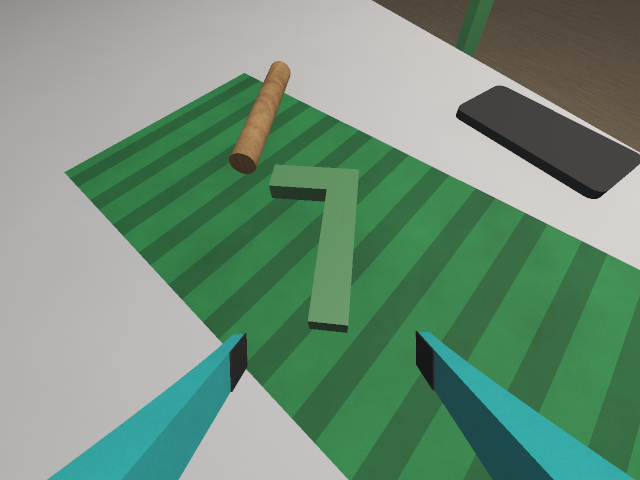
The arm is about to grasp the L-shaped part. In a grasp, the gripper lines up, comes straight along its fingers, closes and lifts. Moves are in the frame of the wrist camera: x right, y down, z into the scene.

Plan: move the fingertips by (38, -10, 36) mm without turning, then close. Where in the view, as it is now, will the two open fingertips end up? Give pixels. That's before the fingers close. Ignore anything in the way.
(327, 309) and (461, 308)

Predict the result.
A finger hits the L-shaped part on the way in.

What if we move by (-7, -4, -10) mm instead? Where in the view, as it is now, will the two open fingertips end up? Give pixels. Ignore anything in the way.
(226, 348) and (407, 346)

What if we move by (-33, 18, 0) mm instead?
(174, 389) and (341, 388)

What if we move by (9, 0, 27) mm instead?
(274, 331) and (415, 330)
